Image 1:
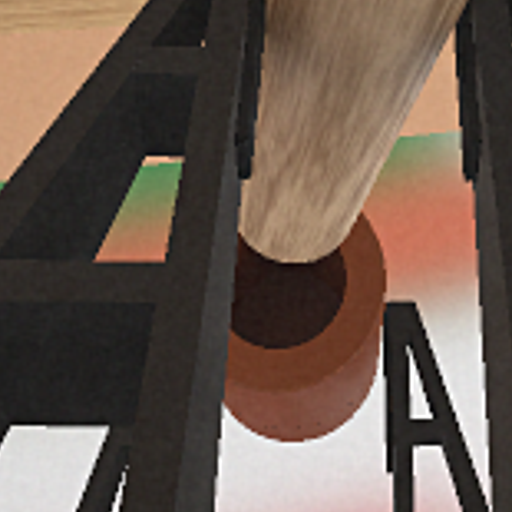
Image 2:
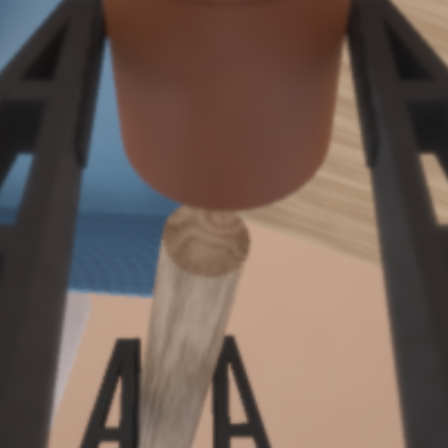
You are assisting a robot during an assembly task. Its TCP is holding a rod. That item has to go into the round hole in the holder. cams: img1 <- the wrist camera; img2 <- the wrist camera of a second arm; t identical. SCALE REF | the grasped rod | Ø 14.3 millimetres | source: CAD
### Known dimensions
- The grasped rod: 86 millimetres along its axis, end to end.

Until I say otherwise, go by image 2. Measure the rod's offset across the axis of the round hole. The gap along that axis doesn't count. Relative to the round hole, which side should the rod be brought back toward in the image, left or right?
Right

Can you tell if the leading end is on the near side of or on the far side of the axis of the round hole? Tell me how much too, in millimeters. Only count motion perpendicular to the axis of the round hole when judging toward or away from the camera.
far side, 2 mm

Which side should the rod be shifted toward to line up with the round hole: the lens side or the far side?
the lens side

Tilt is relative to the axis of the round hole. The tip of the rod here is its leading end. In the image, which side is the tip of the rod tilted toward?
Right

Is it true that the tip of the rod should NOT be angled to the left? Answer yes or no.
no
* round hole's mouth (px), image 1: (279, 278)
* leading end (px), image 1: (294, 198)
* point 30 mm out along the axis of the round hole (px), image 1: (265, 213)
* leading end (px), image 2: (206, 237)
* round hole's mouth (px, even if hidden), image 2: (226, 125)
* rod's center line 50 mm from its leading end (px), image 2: (175, 376)
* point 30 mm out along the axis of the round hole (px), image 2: (226, 248)
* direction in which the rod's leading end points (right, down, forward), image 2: [0.14, -0.73, -0.67]
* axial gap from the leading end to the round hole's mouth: 30 mm
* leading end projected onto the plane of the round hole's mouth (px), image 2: (203, 116)
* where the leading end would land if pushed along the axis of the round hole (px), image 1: (303, 265)

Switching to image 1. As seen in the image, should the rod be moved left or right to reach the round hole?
Left

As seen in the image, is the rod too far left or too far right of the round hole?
Too far right

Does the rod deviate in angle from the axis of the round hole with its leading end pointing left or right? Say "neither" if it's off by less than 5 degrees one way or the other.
left
